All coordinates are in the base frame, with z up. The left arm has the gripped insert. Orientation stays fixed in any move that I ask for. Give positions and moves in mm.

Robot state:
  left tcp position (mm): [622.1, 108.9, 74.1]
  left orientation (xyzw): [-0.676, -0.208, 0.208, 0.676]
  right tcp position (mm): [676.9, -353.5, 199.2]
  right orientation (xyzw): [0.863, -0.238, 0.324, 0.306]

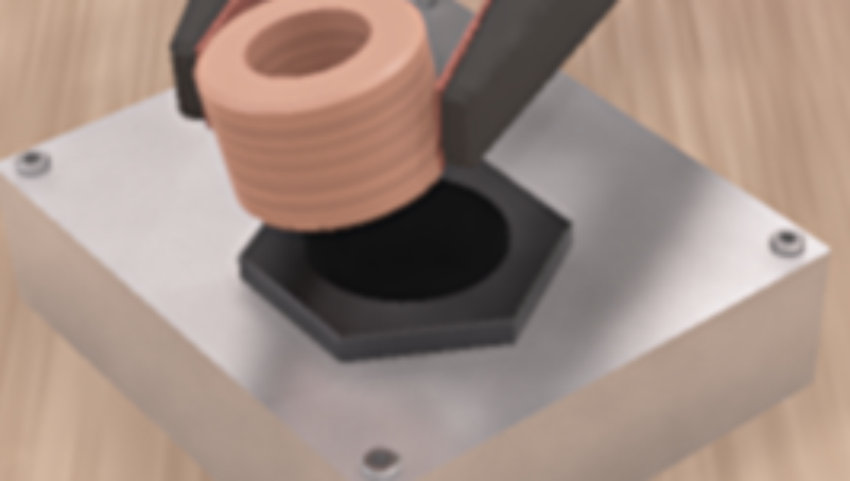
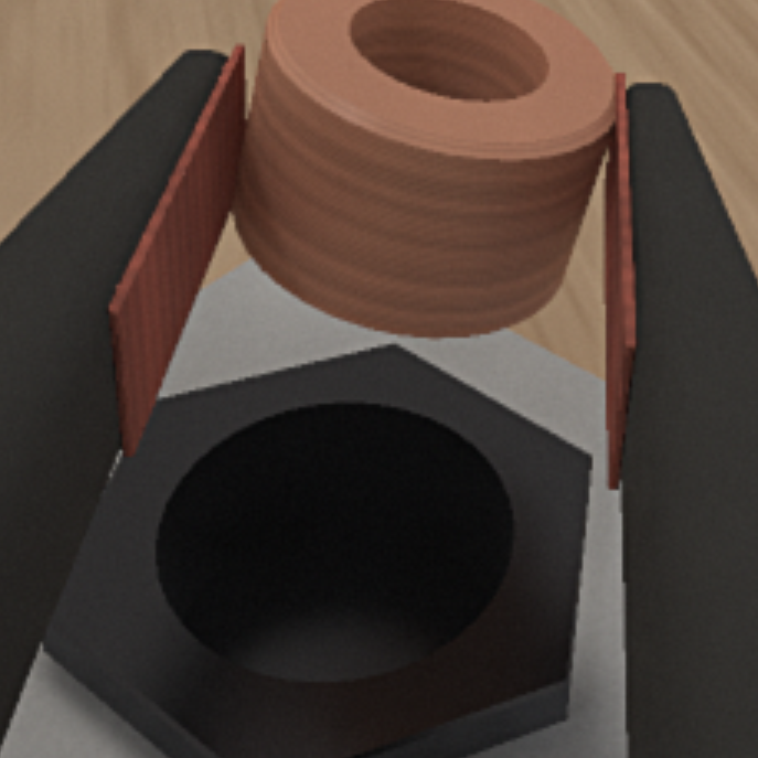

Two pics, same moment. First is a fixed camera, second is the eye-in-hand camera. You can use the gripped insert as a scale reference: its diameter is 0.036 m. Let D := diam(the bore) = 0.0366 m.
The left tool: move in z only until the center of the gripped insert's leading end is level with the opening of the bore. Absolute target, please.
[622.1, 108.9, 47.7]
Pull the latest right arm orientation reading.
[0.863, -0.238, 0.324, 0.306]
